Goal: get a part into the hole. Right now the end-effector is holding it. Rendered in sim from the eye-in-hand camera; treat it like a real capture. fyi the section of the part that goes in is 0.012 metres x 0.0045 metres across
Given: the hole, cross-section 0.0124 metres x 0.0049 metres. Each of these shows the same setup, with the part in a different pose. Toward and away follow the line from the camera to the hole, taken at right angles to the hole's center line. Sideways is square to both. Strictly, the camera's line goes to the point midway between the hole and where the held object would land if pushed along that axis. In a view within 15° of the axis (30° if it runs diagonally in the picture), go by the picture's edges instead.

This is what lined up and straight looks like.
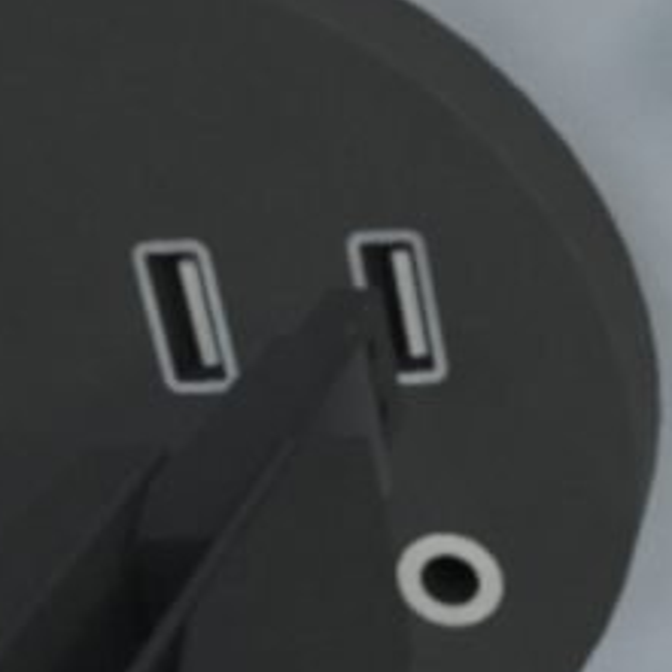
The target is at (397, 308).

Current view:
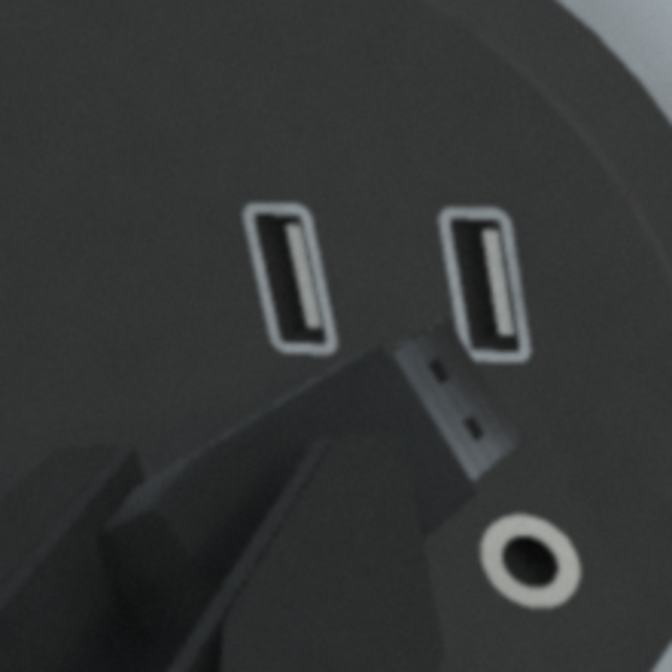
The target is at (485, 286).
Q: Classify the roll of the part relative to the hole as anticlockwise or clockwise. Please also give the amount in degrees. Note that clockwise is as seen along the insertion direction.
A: Anticlockwise, 28°
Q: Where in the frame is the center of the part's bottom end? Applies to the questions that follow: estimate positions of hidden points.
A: (466, 388)
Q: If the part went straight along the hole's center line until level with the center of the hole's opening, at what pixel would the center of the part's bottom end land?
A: (520, 336)

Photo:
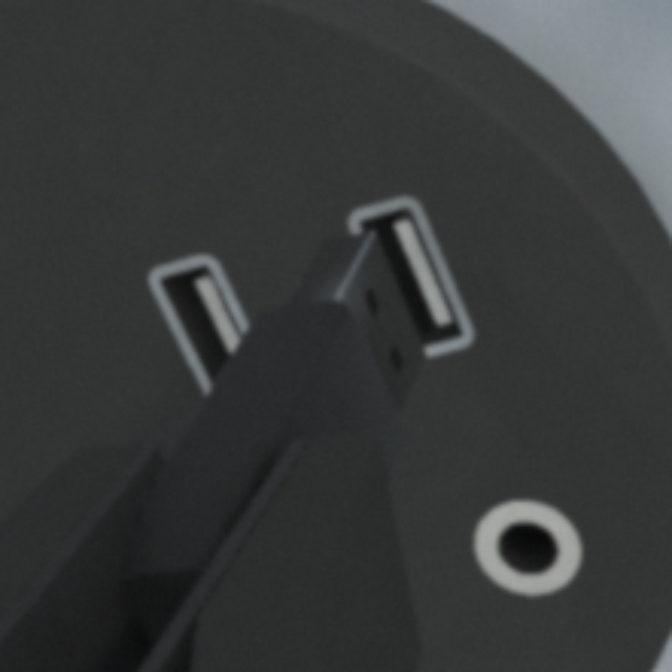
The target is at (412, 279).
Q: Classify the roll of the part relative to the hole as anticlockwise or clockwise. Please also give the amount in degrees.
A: Clockwise, 4°
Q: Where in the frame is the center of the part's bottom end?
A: (377, 297)
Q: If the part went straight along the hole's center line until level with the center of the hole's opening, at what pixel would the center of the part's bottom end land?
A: (406, 255)

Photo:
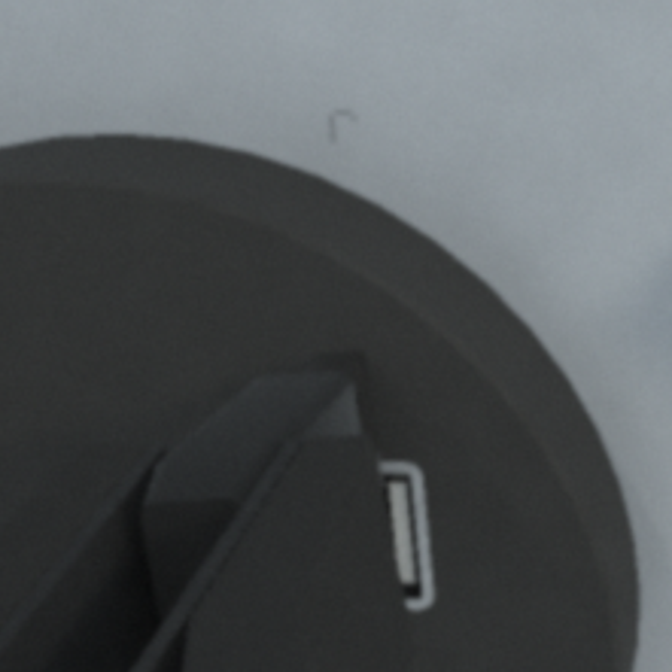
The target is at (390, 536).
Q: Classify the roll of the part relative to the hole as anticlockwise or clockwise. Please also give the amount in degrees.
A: Anticlockwise, 4°
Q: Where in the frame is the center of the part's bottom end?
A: (348, 421)
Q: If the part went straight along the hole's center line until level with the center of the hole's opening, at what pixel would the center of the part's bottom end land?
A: (351, 417)

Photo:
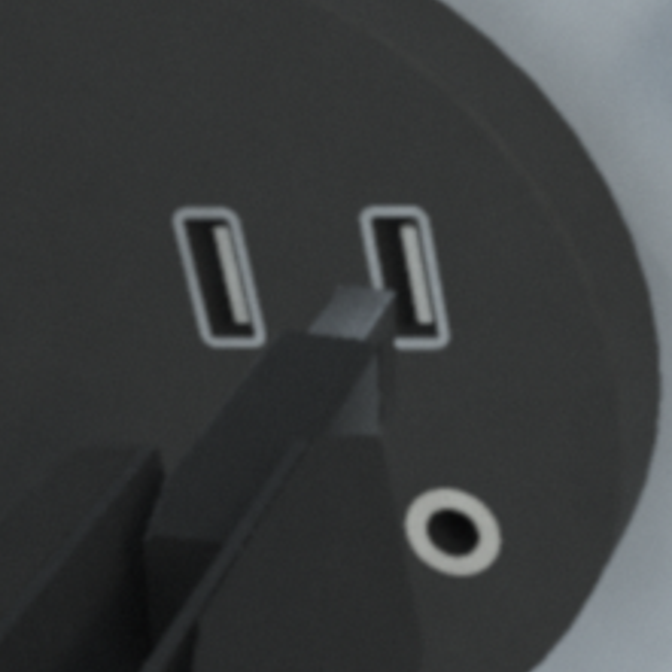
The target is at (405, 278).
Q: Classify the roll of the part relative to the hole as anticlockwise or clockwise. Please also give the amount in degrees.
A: Clockwise, 10°
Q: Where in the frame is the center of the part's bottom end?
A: (368, 354)
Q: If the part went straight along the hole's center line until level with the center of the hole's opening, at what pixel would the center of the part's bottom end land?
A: (465, 251)

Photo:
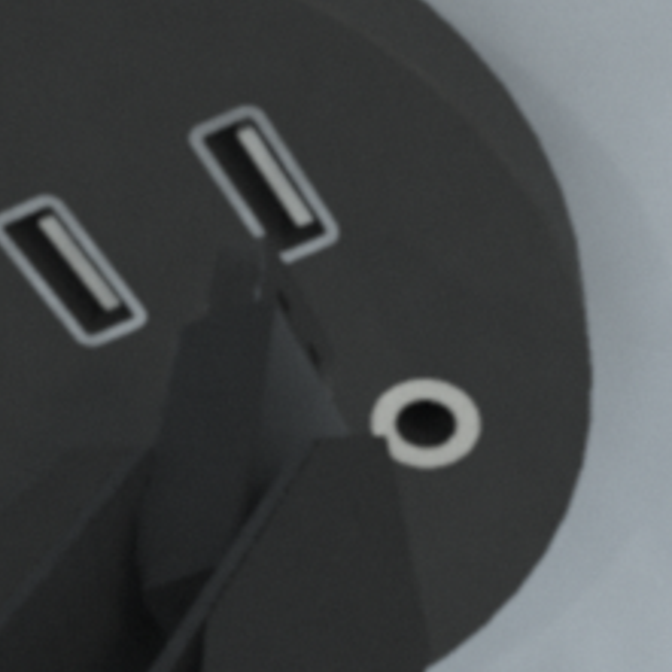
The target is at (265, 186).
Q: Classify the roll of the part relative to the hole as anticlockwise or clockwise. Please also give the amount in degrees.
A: Clockwise, 5°
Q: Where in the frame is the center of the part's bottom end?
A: (277, 301)
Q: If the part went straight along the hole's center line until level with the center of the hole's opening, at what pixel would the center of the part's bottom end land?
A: (287, 225)
